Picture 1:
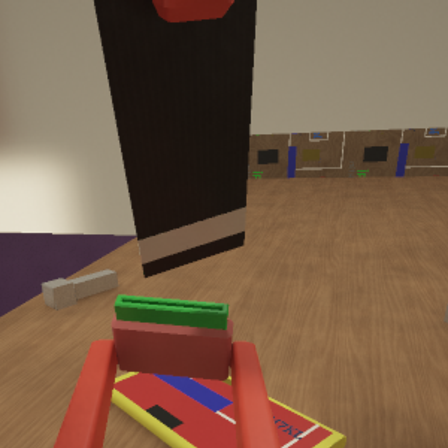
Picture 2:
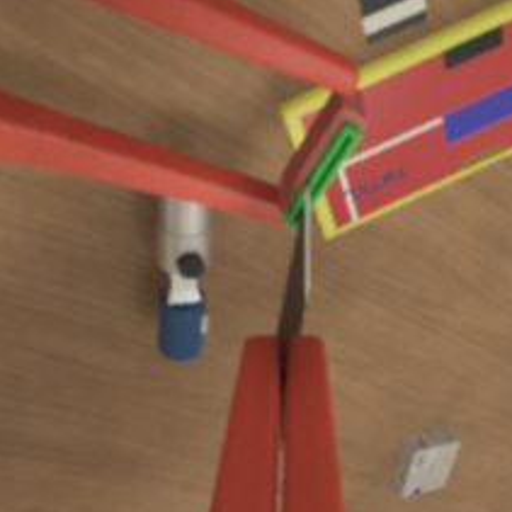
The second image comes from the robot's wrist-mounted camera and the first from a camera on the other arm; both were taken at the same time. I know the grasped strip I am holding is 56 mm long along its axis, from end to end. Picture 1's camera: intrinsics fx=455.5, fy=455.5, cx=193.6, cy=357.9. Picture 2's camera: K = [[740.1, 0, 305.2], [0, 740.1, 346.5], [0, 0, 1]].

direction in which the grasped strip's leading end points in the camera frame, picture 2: [0.09, -0.57, 0.81]
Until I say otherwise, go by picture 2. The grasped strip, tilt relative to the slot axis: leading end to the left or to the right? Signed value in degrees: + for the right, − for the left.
5
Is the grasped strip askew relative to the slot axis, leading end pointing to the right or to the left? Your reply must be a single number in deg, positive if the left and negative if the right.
-5
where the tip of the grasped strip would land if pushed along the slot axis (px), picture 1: (195, 304)
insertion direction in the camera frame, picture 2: [0.00, -0.65, 0.76]
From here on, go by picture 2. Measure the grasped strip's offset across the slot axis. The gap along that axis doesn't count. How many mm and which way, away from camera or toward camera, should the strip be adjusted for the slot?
5.0 mm toward the camera.
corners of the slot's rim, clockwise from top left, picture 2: (348, 135), (352, 138), (296, 223), (292, 221)
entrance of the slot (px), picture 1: (171, 303)
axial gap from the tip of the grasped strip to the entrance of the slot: 0.0127 m
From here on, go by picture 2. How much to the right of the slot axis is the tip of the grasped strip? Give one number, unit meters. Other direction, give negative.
-0.0027
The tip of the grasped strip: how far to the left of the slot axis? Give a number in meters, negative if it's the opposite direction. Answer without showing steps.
0.0027
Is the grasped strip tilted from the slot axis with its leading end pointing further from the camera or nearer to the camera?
further
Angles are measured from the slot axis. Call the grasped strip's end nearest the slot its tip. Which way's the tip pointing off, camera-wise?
Away from the camera.
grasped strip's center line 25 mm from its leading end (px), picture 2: (298, 289)
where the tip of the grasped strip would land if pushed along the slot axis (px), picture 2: (309, 201)
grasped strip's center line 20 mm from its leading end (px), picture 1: (190, 177)
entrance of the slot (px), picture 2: (321, 181)
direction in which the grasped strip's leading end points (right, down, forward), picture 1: [0.05, 0.59, 0.81]
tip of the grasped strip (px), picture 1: (195, 260)
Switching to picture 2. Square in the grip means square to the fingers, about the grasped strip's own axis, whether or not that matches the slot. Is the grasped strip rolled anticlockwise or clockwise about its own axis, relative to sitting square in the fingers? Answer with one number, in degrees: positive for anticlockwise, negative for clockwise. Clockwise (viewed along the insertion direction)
0
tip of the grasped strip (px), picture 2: (309, 230)
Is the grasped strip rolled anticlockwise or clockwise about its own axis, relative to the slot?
anticlockwise
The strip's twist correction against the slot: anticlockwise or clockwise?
The twist correction is clockwise.
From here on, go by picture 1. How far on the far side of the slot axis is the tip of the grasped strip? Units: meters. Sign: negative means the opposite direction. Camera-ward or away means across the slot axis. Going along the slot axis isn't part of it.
-0.0006
